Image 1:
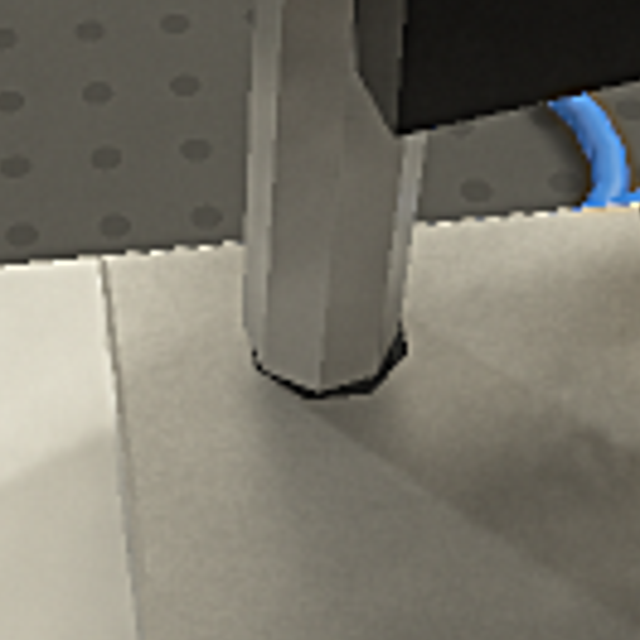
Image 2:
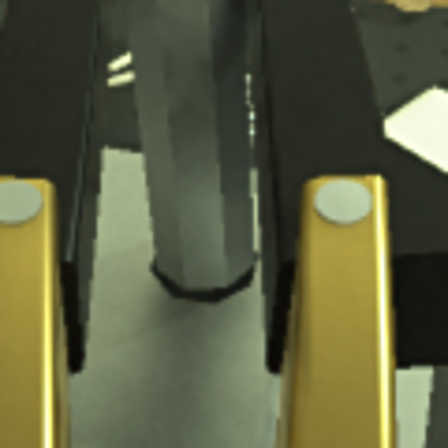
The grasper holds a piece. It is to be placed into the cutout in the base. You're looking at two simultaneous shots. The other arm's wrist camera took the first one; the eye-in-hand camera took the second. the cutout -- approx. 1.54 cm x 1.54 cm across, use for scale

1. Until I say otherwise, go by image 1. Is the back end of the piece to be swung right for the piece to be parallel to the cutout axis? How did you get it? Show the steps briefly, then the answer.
Tip at [319, 332]
30 mm back along its center line: [336, 149]
If it were straight, that would be at [328, 131]
The difference has a component of 9.2 px right
At about 11.14 px/mm, that's 9.2 / 11.14 = 0.8 mm
Its back end leans asin(0.8 / 30) = 2° that way, so its tip points left
So: no
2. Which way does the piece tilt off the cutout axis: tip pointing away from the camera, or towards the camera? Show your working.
Tip at [319, 332]
30 mm back along its center line: [336, 149]
If it were straight, that would be at [328, 131]
The difference has a component of 16.7 px towards the camera
At about 8.21 px/mm, that's 16.7 / 8.21 = 2.0 mm
Its back end leans asin(2.0 / 30) = 4° that way, so its tip points away from the camera
So: away
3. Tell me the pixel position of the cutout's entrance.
[327, 335]
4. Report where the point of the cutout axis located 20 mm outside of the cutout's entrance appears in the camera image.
[333, 207]
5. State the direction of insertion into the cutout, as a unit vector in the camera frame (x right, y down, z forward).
[-0.04, 0.61, 0.79]
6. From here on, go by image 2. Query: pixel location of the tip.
[206, 256]
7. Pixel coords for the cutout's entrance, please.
[204, 262]
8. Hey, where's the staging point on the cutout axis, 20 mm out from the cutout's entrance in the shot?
[208, 173]
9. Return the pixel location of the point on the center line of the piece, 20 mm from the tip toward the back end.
[199, 166]
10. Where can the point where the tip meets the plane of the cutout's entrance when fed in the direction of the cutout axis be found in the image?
[205, 258]
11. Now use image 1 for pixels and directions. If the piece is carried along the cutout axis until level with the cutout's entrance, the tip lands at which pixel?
[319, 336]
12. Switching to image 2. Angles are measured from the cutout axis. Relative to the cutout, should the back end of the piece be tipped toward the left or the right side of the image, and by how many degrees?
Toward the right side, 4 degrees
